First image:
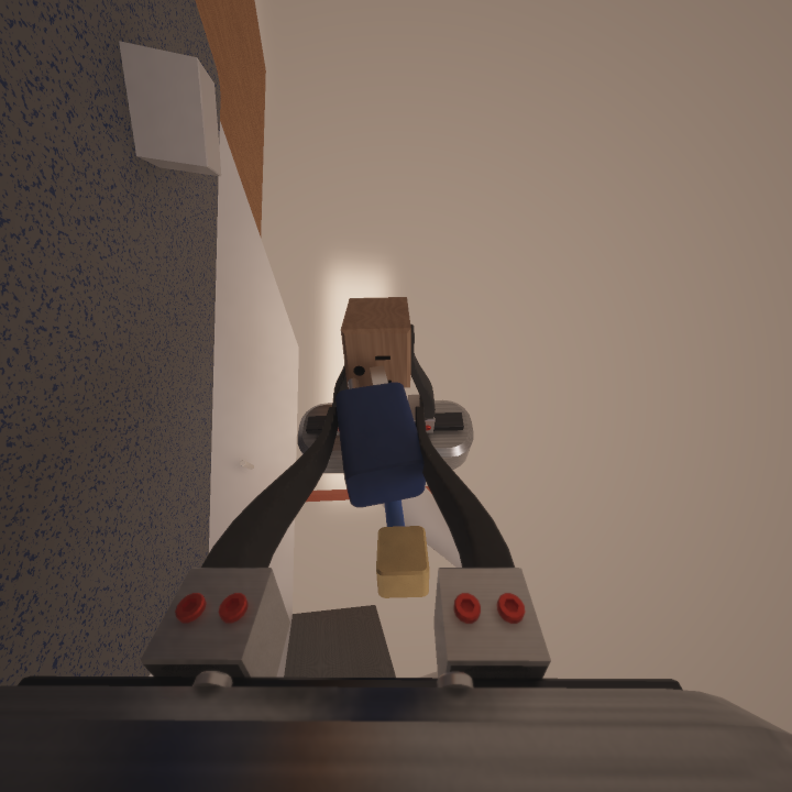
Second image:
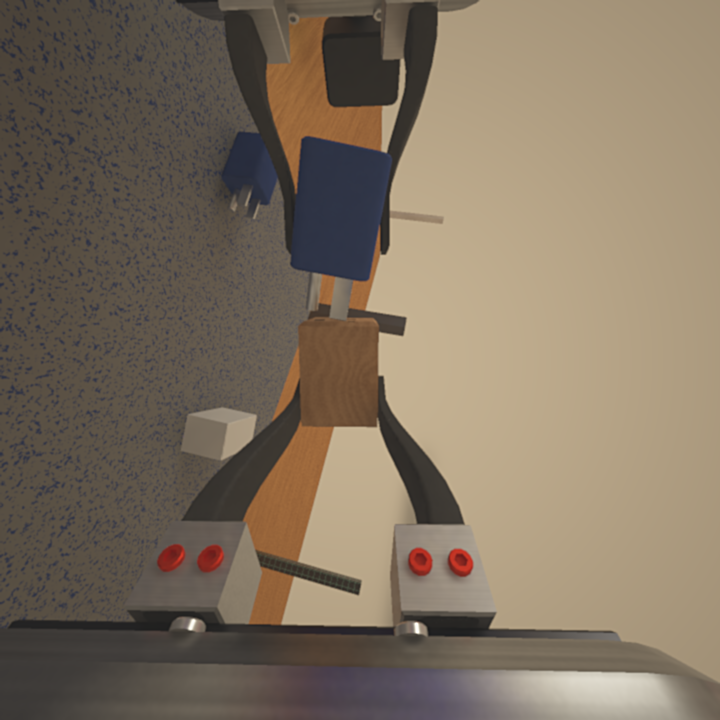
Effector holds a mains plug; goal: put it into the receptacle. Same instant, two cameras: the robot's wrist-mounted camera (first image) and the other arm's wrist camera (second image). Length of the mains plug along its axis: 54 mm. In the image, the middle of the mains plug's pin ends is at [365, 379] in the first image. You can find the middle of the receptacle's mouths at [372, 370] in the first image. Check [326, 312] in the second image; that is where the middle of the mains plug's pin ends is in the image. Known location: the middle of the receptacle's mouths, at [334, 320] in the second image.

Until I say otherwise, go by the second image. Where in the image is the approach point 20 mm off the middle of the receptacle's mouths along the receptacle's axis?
[333, 268]
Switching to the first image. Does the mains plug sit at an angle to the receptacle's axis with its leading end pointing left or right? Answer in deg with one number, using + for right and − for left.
-12
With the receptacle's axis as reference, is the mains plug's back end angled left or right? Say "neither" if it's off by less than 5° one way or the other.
Right
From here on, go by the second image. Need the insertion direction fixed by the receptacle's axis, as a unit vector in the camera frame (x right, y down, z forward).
[0.00, 0.98, 0.18]
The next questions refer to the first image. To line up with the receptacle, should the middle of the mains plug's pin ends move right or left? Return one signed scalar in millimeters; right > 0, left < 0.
2.4
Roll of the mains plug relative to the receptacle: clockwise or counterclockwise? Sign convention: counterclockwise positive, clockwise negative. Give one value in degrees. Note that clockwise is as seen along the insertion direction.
1
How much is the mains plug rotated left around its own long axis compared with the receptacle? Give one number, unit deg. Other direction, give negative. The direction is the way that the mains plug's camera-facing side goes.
1
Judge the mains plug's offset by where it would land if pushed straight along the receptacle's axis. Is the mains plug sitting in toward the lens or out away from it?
out
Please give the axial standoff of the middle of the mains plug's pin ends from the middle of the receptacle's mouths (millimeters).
3.0 mm
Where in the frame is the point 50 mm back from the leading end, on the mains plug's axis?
[385, 476]
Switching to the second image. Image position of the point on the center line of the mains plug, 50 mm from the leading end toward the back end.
[346, 166]
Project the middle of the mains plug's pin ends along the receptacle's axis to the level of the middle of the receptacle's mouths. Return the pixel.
[326, 320]
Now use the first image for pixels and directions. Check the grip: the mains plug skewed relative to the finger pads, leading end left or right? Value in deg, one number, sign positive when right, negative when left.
-12
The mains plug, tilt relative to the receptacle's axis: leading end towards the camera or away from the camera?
Towards
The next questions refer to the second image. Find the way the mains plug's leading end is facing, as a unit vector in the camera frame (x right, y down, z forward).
[-0.18, 0.90, 0.39]
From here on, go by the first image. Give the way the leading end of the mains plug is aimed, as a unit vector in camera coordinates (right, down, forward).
[-0.20, -0.72, 0.66]
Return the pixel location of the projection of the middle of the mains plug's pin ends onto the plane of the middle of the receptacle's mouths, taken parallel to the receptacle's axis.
[366, 375]
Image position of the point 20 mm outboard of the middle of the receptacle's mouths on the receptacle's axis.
[370, 395]
